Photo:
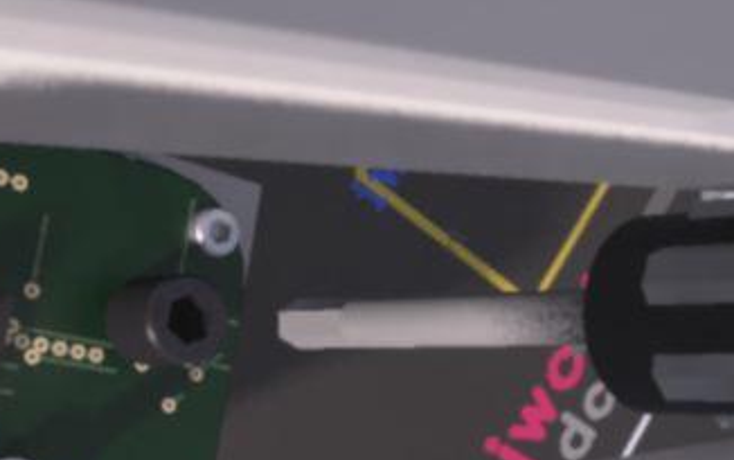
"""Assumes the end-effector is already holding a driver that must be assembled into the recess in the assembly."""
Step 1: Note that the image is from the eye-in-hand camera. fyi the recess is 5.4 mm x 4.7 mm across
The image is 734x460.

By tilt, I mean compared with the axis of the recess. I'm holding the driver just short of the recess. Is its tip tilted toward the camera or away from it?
Away from the camera.
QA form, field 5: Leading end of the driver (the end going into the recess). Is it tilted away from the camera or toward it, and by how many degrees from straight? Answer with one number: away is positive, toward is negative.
2°
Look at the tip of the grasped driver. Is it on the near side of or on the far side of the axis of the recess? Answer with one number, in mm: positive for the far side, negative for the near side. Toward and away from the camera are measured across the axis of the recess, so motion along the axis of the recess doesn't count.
+4.5
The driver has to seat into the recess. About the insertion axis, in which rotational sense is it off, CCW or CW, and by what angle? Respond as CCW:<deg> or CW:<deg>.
CCW:13
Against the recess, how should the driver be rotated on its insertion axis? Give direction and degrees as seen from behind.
Clockwise 13°
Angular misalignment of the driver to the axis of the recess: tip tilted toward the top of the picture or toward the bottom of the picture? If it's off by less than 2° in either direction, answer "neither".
neither
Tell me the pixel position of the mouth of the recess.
(190, 318)
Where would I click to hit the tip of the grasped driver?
(295, 323)
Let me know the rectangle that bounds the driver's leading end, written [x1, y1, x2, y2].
[276, 300, 314, 346]
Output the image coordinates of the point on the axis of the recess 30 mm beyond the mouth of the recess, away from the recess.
(397, 309)
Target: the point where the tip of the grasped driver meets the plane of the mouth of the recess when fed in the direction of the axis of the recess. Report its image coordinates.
(230, 326)
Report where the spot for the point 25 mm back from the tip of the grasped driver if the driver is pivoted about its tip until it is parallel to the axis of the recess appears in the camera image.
(475, 316)
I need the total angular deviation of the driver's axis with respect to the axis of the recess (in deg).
2°
